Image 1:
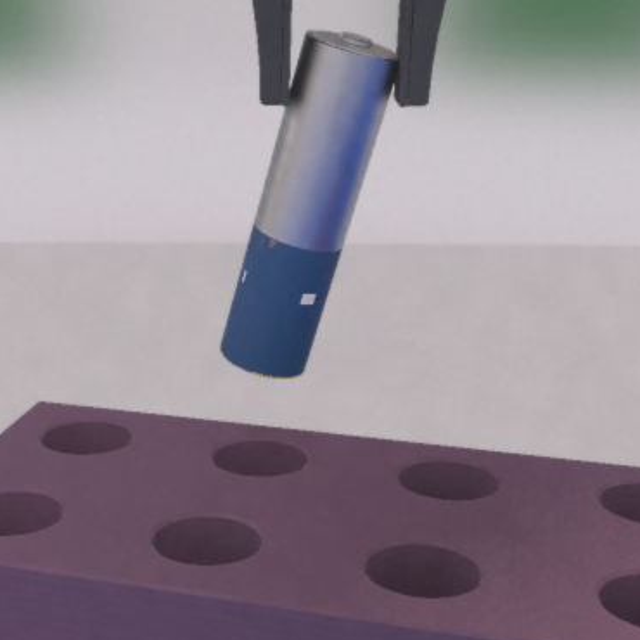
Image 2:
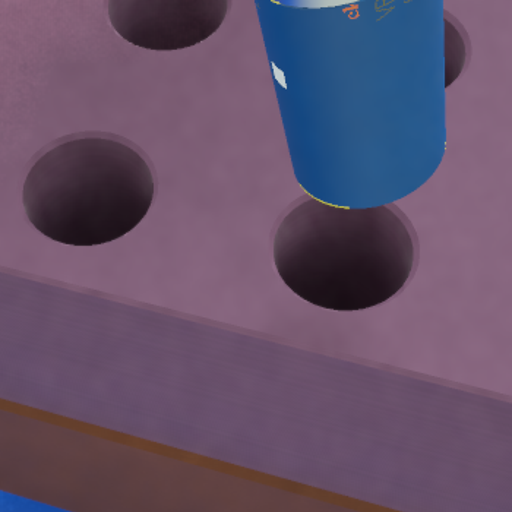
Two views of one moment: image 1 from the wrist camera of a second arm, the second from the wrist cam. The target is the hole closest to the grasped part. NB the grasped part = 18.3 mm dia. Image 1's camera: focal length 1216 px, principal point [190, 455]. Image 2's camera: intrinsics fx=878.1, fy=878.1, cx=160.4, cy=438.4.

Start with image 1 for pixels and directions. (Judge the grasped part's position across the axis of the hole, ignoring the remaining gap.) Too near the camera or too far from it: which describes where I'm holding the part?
Too far from it.
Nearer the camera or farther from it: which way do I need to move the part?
Nearer the camera.
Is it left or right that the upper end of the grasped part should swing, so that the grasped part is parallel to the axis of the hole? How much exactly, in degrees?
14 degrees left
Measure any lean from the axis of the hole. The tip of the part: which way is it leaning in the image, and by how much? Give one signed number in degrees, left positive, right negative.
14°
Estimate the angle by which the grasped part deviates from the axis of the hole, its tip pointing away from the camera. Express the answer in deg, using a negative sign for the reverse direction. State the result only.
4
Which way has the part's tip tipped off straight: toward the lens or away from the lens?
Away from the lens, by 4°.
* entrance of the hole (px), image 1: [260, 455]
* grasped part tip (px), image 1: [261, 359]
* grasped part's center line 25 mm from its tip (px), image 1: [294, 247]
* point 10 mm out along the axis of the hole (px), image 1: [260, 412]
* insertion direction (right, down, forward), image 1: [0.01, 0.92, 0.40]
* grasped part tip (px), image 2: [367, 152]
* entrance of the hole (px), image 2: [343, 247]
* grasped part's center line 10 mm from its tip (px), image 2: [359, 87]
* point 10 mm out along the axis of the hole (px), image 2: [353, 204]
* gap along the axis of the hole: 21 mm
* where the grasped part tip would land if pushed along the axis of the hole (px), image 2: [343, 252]
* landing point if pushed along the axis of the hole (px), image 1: [260, 453]
